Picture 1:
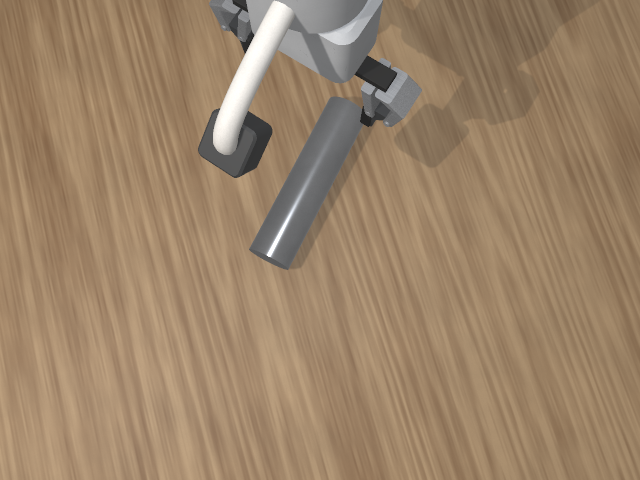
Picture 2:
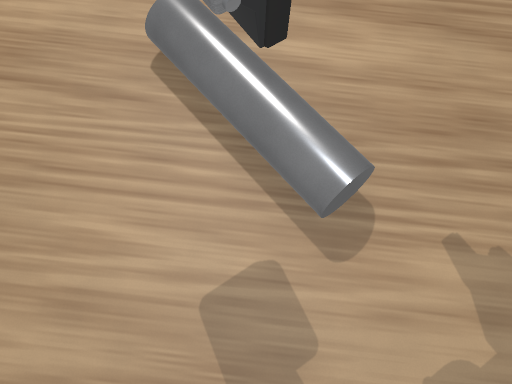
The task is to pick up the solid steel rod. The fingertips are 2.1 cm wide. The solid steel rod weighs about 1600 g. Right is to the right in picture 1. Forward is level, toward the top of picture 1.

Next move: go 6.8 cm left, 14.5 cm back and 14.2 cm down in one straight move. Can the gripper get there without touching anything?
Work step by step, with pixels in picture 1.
Path of the gripper's tip: (314, 77) to (241, 291)
Height above the table: 13.6 cm to -0.6 cm
After 20.5 cm, a finger hits the table at (193, 266).
Answer: No
